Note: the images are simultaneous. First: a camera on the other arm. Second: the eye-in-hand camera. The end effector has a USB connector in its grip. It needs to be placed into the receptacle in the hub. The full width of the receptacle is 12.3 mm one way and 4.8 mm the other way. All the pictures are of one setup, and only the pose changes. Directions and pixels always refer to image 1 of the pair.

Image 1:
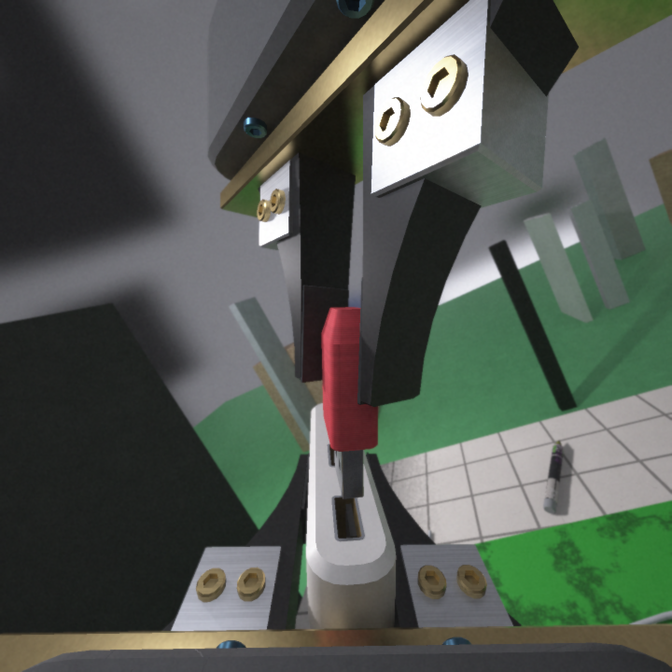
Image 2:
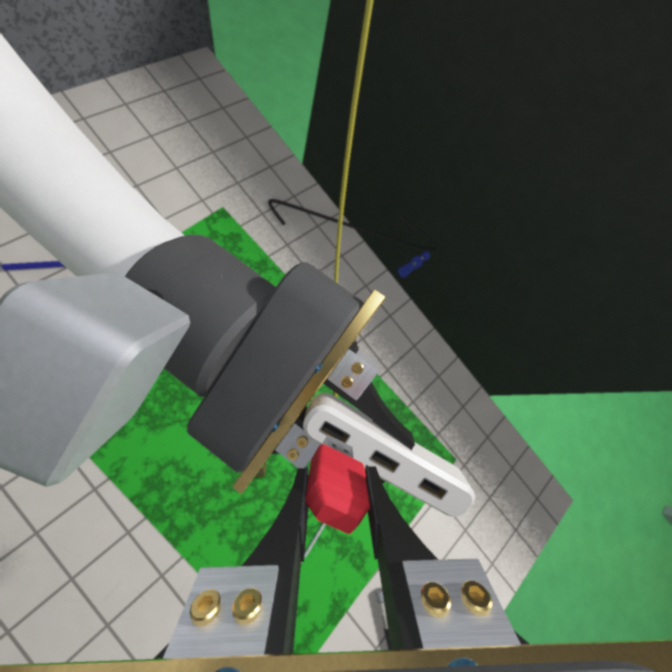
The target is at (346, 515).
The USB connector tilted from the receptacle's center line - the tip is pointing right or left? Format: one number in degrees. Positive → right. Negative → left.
0
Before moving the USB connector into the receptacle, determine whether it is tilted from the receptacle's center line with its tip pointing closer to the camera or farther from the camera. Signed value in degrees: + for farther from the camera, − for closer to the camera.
0
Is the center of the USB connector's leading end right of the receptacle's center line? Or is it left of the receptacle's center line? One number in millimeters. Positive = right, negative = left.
0.4
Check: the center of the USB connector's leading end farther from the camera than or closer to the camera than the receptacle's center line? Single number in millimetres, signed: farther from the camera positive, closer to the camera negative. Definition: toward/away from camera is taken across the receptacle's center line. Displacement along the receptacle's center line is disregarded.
1.9
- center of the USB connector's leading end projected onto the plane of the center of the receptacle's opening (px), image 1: (348, 509)

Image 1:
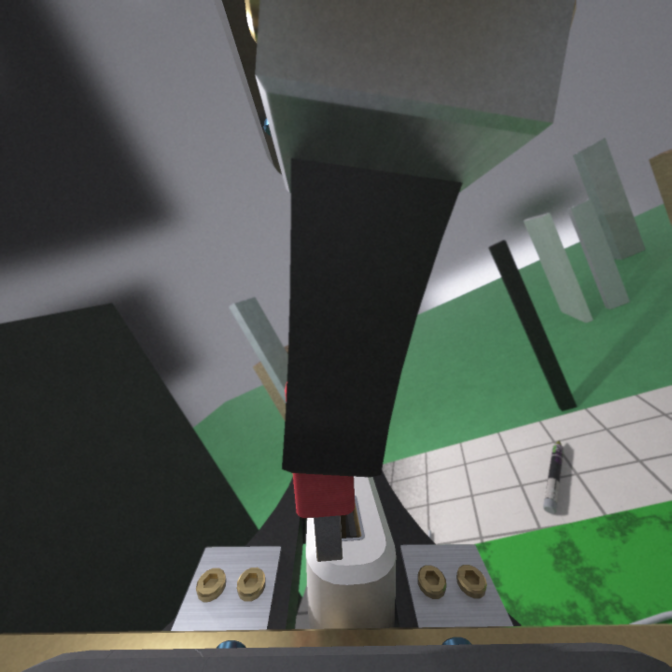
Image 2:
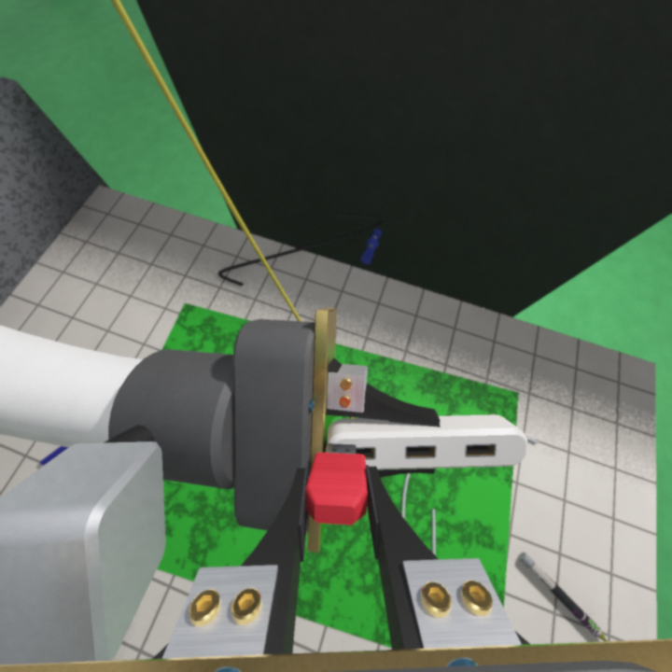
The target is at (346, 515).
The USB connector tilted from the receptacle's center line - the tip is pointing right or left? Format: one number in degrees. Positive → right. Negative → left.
2
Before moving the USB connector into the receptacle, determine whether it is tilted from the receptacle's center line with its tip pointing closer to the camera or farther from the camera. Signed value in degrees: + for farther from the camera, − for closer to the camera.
5
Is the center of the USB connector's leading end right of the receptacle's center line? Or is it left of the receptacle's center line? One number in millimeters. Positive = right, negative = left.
-3.7
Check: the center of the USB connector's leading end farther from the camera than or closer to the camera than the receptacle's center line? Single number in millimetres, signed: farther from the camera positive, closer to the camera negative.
-8.3
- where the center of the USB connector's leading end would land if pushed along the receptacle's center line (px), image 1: (329, 547)
